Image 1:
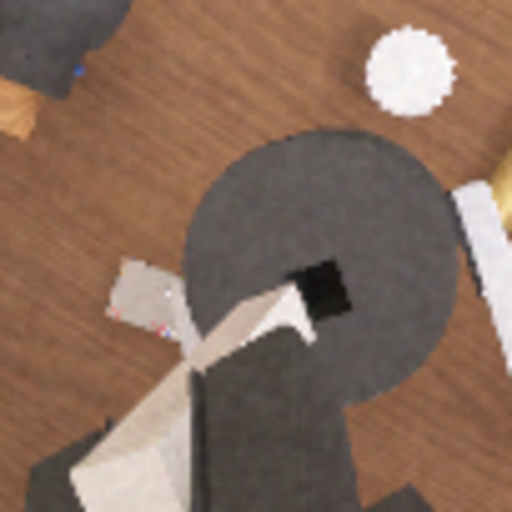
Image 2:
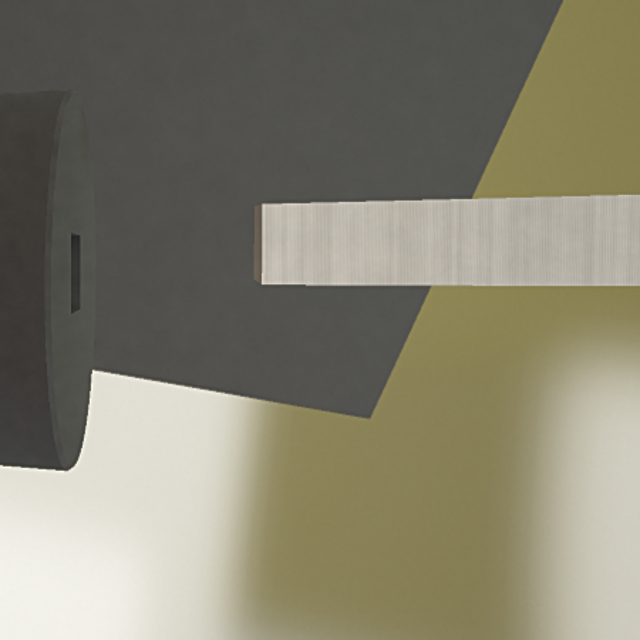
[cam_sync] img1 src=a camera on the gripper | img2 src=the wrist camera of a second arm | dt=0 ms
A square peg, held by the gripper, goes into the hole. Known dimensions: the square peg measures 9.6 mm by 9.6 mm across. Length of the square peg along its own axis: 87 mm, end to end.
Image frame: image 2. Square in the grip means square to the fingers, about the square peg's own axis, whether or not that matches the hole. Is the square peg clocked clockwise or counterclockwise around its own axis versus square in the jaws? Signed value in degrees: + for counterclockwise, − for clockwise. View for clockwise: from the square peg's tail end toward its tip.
-11
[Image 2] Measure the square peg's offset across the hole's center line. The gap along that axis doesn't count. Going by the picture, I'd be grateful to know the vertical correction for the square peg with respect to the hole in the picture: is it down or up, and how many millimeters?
Down, 3.8 mm
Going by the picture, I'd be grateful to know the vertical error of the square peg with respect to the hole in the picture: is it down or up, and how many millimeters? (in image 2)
Up, 3.8 mm
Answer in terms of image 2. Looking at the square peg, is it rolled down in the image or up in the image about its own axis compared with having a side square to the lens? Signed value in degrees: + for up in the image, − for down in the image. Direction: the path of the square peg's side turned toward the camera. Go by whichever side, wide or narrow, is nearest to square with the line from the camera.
-1
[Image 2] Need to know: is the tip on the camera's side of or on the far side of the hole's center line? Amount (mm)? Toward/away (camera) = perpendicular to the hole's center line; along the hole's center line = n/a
Far side, 0.6 mm
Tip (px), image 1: (277, 319)
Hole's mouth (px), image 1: (318, 292)
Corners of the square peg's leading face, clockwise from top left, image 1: (240, 302), (293, 283), (315, 336), (261, 355)
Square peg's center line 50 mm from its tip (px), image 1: (212, 402)
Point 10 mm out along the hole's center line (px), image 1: (310, 302)
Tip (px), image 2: (258, 243)
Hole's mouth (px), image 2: (75, 272)
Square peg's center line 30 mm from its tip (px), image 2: (543, 240)
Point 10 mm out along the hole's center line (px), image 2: (153, 273)
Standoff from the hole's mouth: 22.6 mm
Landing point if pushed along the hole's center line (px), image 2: (76, 244)
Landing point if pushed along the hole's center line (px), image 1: (297, 296)
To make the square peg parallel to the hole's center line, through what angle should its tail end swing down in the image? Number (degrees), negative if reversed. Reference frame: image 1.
-1
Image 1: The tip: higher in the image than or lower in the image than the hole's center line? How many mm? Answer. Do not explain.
Lower, 0.8 mm
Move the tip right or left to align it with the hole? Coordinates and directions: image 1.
Right
